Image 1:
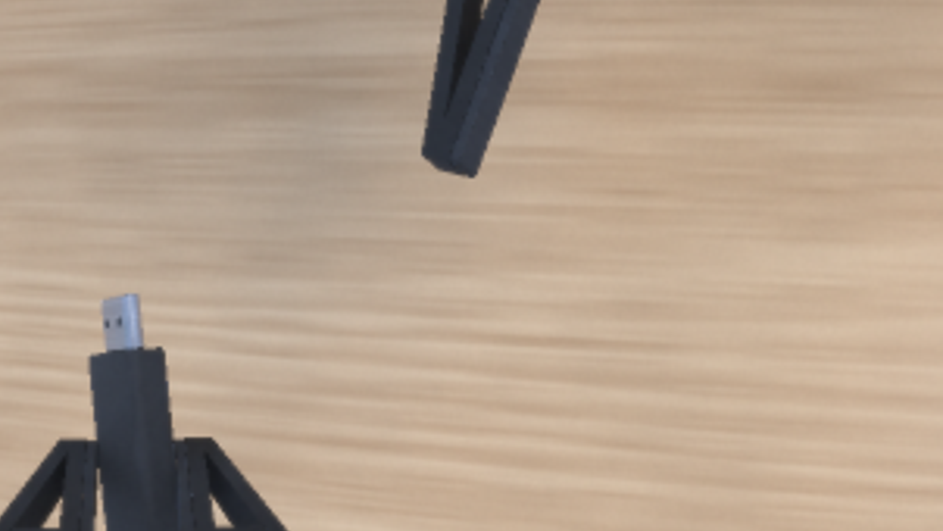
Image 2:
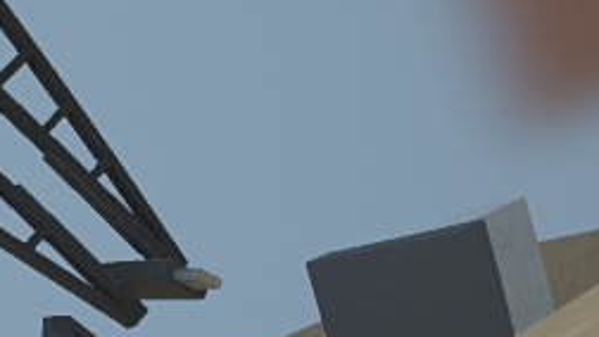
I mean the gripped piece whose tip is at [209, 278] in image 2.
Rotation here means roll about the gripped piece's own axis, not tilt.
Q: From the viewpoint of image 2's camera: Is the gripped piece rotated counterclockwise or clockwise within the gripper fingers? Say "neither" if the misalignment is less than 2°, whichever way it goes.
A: Counterclockwise
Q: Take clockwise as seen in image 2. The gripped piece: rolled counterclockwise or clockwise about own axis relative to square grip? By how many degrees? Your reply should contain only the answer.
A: Counterclockwise, 26°
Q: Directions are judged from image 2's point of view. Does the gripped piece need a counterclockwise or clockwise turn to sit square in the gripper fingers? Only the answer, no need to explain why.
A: Clockwise
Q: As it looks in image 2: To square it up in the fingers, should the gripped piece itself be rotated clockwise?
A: Yes
